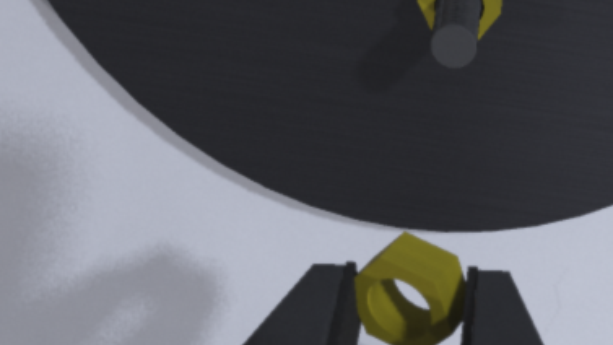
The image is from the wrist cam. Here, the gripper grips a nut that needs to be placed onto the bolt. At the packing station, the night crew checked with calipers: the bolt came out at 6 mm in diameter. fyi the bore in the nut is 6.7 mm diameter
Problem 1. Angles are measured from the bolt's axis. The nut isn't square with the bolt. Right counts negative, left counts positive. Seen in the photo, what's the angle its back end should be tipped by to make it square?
-22°
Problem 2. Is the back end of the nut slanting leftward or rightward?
It slants leftward.
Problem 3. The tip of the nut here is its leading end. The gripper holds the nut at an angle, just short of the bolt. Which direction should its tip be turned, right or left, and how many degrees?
Left, 22 degrees
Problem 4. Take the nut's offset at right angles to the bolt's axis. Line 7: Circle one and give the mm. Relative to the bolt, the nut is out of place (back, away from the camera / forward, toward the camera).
Back, away from the camera, 3 mm
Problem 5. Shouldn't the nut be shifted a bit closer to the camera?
Yes
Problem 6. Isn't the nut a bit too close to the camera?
No
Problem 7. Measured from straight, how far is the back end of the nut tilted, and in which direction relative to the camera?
4°, toward the camera
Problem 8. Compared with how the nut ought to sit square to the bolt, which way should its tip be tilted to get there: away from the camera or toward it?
Toward it
